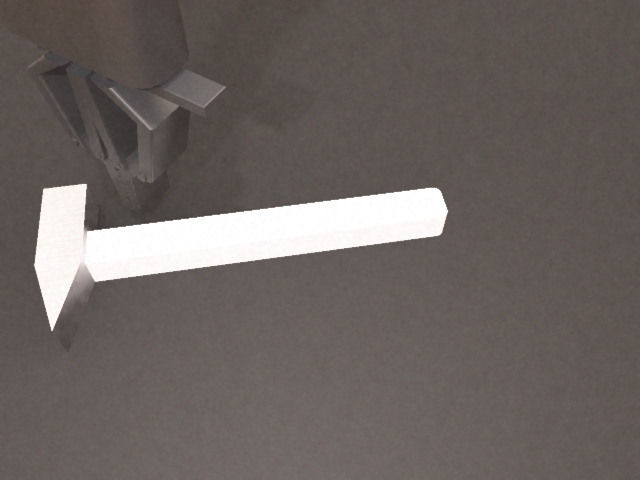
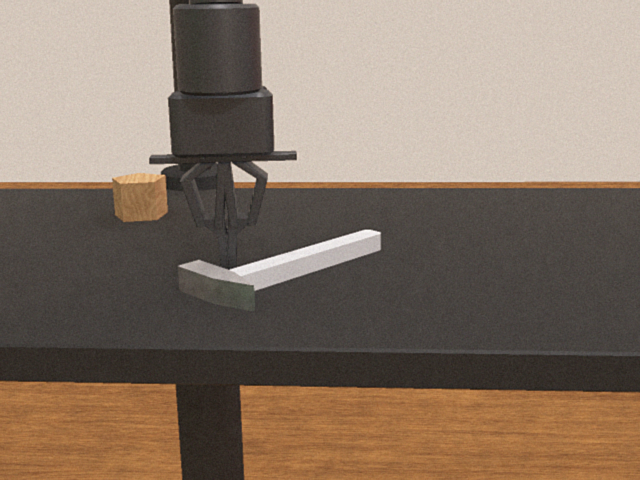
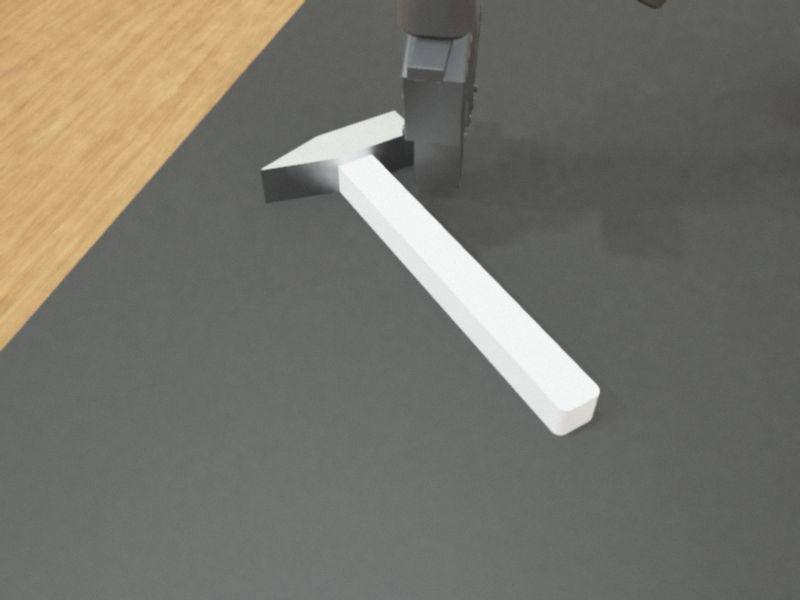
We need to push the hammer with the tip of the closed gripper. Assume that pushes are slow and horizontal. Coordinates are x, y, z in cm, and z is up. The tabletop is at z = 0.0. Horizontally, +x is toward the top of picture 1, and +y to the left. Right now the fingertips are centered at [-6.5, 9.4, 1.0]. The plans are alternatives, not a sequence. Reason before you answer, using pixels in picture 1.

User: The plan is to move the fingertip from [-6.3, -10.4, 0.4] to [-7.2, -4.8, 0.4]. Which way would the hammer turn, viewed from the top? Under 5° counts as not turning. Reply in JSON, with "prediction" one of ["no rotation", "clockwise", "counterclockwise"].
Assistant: Center of mass: [93, 249]
Path: [516, 201] to [413, 214]
The line of the push goes through the center of mass.
That leaves almost no lever to turn it.
Answer: {"prediction": "no rotation"}

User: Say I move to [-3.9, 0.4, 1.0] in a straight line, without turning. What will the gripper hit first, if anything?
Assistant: Path of the gripper's tip: [147, 196] to [317, 160]
Height above the table: 1.0 cm to 1.0 cm
Nothing is in the way.
Answer: Nothing
